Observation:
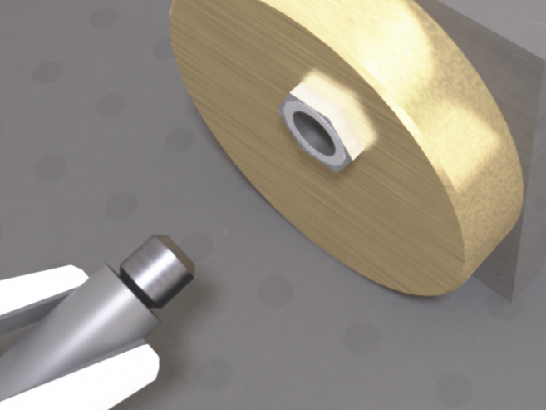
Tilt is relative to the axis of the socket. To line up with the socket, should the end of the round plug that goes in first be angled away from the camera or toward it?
away
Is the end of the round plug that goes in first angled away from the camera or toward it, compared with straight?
toward
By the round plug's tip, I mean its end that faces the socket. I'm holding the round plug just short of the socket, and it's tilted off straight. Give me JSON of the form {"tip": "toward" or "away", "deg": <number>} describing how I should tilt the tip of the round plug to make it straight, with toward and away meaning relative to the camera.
{"tip": "away", "deg": 11.6}
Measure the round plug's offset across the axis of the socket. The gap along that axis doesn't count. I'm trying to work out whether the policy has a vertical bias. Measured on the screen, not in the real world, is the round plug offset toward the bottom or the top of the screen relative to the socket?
Top
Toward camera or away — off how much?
1.9 mm away from the camera.
